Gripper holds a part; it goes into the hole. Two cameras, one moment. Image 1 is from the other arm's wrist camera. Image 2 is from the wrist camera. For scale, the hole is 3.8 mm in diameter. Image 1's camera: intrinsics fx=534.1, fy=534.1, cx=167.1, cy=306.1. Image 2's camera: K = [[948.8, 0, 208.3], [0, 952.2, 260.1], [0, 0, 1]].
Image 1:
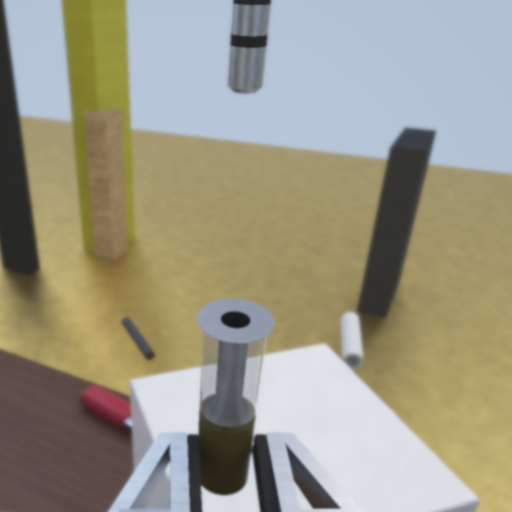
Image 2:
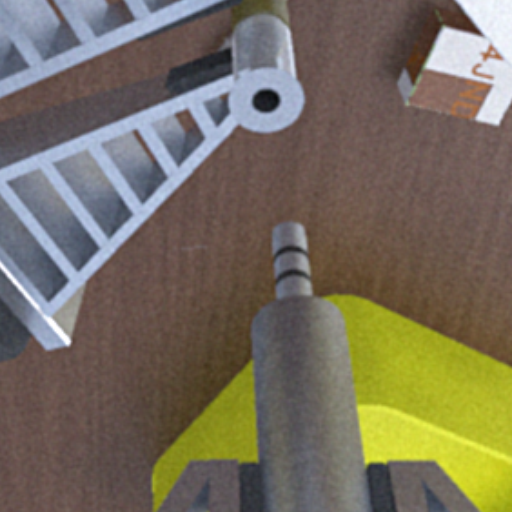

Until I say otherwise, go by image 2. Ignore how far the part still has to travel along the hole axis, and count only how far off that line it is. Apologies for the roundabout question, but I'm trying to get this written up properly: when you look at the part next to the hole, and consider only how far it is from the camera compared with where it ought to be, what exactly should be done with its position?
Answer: Move it farther from the camera
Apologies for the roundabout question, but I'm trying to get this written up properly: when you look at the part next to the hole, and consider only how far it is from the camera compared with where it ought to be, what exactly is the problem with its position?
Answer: It's too close to the camera
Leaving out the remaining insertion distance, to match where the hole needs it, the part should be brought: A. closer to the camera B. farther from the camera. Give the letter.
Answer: B
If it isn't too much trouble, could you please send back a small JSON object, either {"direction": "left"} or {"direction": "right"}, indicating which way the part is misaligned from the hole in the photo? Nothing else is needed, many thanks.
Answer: {"direction": "right"}
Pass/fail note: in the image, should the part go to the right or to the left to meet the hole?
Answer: To the left
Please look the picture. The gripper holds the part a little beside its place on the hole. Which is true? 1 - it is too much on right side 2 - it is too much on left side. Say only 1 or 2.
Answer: 1
